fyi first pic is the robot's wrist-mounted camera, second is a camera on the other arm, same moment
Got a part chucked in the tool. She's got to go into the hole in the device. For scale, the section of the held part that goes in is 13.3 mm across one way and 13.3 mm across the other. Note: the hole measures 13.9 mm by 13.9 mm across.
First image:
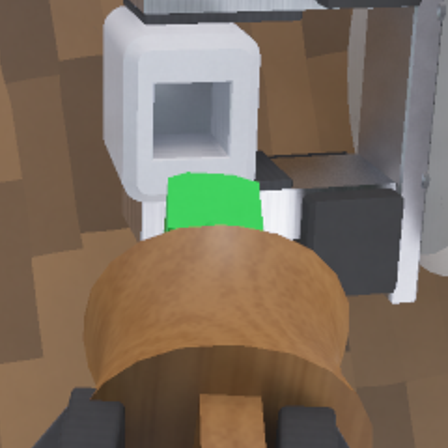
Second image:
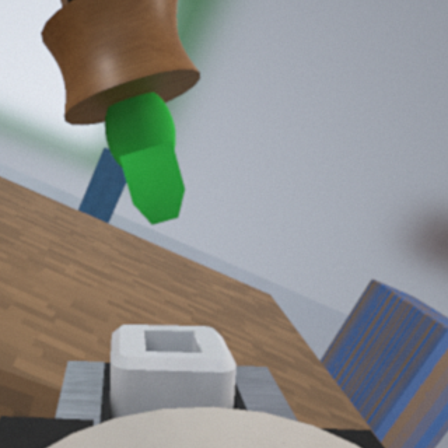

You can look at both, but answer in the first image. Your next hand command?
Tilt the part's tail end 10° to the right and 16° toward the top of the picture, pivoting on its tip. Move the part 3.6 mm to the right and 2.3 mm toward the top of the picture. Then push it straight in.
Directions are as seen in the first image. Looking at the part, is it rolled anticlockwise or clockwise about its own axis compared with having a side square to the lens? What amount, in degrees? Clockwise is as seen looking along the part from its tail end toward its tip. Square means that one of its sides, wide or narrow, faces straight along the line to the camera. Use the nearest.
7° clockwise
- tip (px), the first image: [208, 191]
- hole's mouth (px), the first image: [192, 121]
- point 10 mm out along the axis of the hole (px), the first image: [203, 136]
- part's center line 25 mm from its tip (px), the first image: [213, 298]
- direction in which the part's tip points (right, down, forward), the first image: [0.01, -0.58, 0.82]
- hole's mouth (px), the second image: [170, 339]
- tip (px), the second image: [164, 221]
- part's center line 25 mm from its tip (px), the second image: [138, 128]
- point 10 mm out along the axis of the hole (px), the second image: [172, 304]
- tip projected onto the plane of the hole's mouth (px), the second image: [161, 334]
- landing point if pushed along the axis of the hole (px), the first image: [171, 134]
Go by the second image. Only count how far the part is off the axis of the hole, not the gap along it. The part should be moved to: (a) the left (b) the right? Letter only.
b
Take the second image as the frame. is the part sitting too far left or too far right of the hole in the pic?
too far left
